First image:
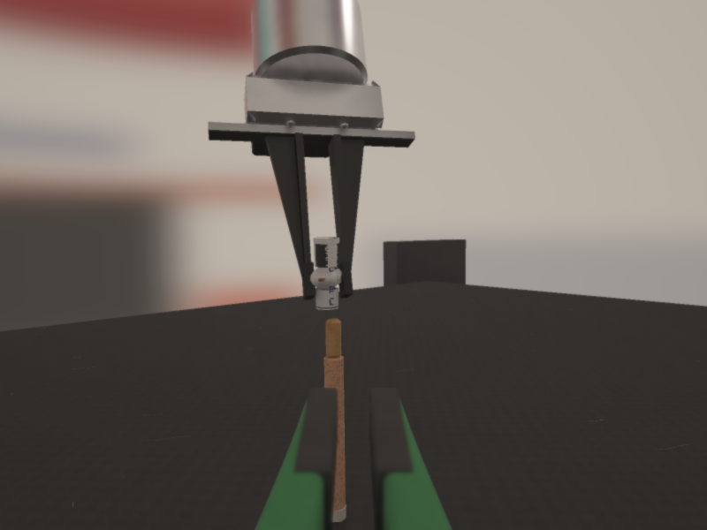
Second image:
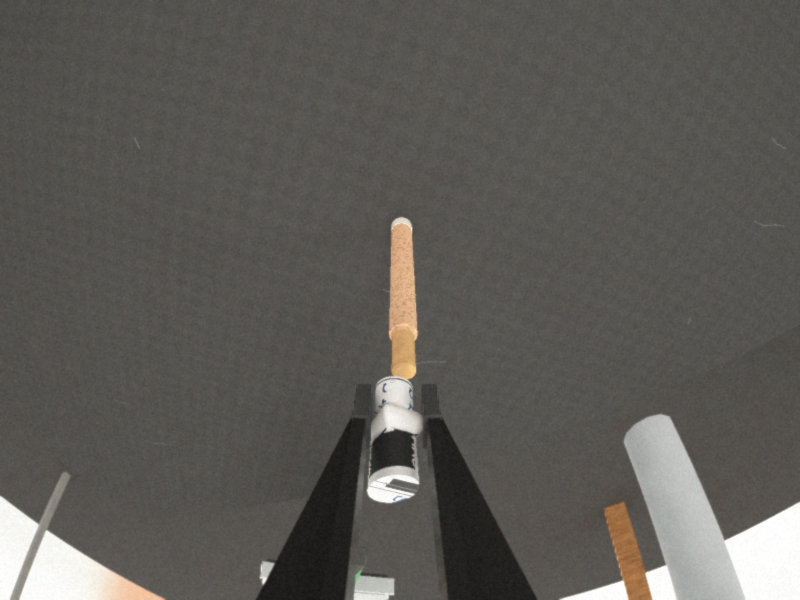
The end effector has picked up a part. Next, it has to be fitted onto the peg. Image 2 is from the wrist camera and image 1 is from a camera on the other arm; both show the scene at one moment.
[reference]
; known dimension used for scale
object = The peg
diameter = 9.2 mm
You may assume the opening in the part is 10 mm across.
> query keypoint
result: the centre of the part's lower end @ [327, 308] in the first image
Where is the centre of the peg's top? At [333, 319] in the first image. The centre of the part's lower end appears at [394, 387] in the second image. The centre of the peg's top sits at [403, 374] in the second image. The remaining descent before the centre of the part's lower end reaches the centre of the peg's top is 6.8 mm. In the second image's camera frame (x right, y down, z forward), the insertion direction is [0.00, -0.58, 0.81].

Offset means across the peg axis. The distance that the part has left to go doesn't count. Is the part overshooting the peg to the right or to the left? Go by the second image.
left
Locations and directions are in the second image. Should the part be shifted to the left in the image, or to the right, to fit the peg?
It should be shifted to the right.
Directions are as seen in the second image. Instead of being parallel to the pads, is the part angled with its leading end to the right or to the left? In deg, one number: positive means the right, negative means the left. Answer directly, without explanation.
0
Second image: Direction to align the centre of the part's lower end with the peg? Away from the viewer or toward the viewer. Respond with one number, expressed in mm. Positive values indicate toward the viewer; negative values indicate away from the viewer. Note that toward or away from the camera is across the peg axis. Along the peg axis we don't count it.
0.1
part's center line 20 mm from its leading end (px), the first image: [326, 274]
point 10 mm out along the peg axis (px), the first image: [332, 302]
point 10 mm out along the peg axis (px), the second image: [404, 394]
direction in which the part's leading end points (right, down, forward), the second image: [0.00, -0.61, 0.79]
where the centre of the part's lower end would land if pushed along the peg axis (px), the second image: [394, 374]
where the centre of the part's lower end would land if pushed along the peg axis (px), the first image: [327, 319]
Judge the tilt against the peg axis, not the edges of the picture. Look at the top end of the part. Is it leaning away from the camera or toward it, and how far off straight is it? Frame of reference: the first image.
Toward the camera, 2 degrees
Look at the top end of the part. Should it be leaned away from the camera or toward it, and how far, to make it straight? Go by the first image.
Away from the camera, 2 degrees
